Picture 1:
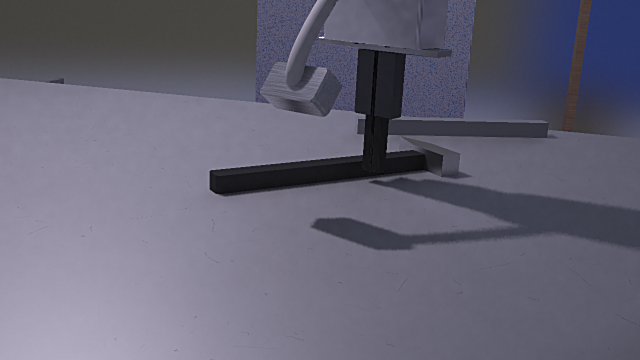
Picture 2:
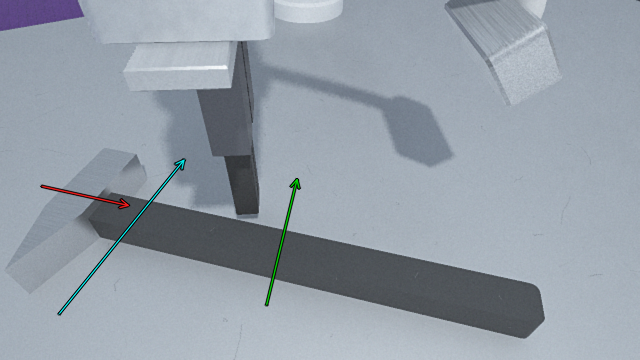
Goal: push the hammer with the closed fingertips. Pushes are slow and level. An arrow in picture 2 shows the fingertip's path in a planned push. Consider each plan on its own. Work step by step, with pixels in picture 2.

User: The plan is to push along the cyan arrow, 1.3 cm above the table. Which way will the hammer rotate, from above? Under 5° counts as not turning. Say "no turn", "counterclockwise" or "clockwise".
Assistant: Center of mass: (118, 211)
Path: (59, 313) to (183, 160)
Looking along the push, its line passes 1.4 cm right of the center of mass.
Pushing on the right turns it counterclockwise.
Answer: counterclockwise

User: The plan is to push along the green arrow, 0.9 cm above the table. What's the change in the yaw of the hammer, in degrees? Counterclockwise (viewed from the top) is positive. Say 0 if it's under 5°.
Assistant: Center of mass: (118, 211)
Path: (266, 304) to (296, 179)
Looking along the push, its line passes 9.4 cm right of the center of mass.
Pushing on the right turns it counterclockwise.
Answer: 38
